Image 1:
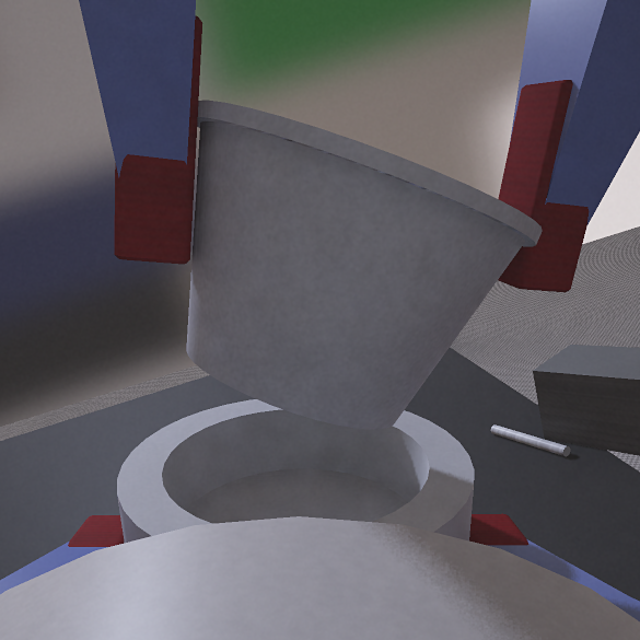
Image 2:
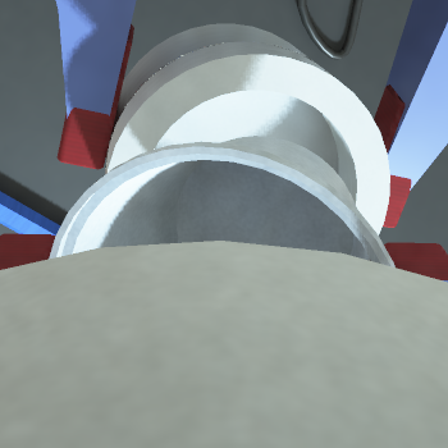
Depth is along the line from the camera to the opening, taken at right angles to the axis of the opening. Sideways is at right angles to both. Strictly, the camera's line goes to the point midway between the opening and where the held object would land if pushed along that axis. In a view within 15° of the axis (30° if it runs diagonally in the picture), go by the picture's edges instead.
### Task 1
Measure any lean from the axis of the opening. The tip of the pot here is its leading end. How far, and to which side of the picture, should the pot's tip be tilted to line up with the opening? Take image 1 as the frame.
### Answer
21.1° to the right
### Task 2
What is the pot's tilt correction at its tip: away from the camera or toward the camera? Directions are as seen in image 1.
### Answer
The tip needs 6.2° away from the camera.
